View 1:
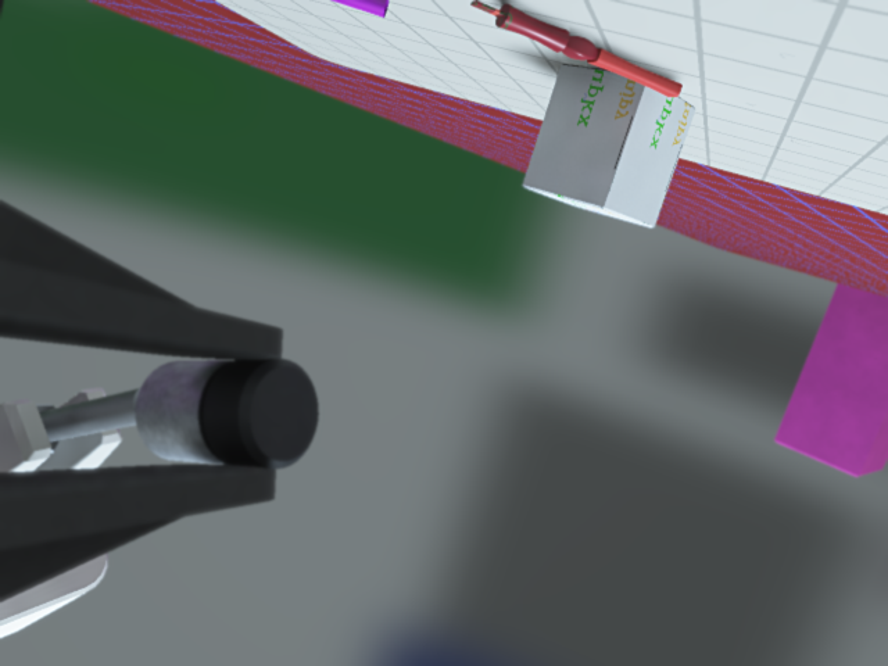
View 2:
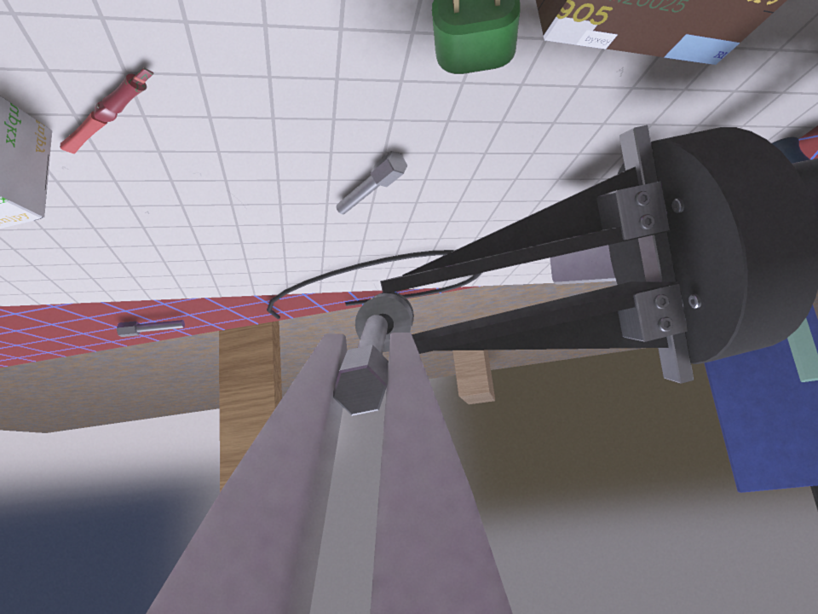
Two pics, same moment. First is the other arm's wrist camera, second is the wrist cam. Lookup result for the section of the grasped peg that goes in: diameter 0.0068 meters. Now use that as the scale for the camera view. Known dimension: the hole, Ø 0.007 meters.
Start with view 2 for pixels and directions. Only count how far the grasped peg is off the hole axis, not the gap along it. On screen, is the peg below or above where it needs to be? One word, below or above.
above
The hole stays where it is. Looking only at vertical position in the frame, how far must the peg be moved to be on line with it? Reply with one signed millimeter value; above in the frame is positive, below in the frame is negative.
-0.8 mm
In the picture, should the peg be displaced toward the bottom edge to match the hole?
Yes
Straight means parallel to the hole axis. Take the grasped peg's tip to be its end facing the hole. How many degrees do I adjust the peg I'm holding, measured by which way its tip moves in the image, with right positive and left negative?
2°
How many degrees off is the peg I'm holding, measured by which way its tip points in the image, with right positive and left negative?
-2°
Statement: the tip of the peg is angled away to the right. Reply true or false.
false
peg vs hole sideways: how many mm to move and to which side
1.0 mm, right
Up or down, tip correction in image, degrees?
Down 9°
